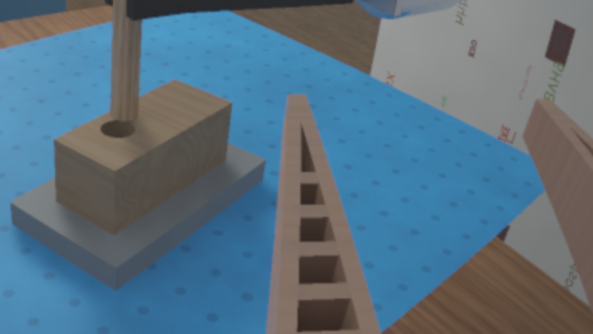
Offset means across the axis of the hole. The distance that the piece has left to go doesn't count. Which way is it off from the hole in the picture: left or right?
Right
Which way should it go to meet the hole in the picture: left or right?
Left
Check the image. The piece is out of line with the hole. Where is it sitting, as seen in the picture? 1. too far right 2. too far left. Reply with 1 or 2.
1
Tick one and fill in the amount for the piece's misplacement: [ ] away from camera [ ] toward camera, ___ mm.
Away from camera, 11 mm
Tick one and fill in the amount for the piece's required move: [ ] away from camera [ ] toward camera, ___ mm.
Toward camera, 11 mm
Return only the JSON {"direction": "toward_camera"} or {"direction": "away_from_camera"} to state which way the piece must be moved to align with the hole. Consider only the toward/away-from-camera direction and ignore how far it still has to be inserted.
{"direction": "toward_camera"}
